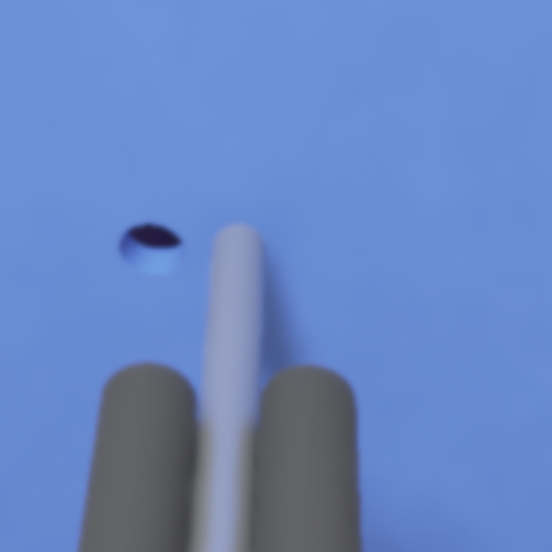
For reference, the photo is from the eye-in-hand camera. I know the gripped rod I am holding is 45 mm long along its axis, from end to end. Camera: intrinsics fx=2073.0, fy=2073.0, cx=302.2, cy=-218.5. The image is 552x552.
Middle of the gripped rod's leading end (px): (239, 244)
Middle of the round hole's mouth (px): (152, 249)
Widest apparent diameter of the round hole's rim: 68 px
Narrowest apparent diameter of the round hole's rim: 51 px
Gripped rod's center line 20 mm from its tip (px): (230, 400)
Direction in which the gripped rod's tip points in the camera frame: [0.00, -0.35, 0.94]
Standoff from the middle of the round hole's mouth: 1.5 mm
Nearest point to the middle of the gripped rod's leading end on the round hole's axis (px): (149, 262)
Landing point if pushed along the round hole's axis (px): (241, 232)
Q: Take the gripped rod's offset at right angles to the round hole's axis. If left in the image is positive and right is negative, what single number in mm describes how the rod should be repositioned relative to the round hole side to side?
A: +6.9 mm
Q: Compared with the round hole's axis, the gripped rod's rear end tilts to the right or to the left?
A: Right
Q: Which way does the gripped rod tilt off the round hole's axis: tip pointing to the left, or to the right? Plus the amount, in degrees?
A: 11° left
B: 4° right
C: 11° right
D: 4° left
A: D
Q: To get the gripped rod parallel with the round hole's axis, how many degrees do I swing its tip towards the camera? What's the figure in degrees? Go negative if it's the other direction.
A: 10
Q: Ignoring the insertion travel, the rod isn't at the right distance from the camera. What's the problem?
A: It's too close to the camera.
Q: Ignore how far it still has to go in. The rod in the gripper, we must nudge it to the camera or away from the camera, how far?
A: Away from the camera, 3.7 mm.
